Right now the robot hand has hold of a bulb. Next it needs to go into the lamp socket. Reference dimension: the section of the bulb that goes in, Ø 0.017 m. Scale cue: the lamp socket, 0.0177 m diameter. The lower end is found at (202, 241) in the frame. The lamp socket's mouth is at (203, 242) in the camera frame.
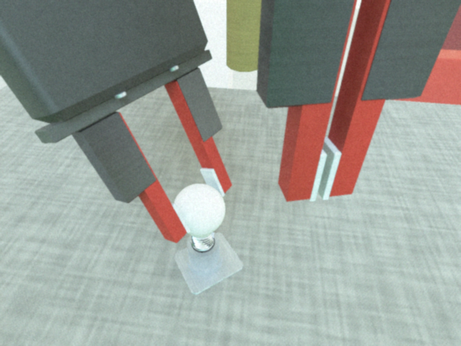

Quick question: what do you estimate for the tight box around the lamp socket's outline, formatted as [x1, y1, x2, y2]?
[191, 232, 214, 252]

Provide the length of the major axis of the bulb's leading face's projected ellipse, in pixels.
21

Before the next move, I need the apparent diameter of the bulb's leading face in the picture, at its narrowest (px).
18

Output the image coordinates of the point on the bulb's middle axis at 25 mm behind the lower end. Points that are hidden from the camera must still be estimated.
(200, 220)

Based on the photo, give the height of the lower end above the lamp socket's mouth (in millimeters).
1.2

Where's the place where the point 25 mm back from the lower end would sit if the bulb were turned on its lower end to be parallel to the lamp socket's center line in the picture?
(200, 220)

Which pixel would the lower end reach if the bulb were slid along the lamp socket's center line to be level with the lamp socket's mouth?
(202, 242)
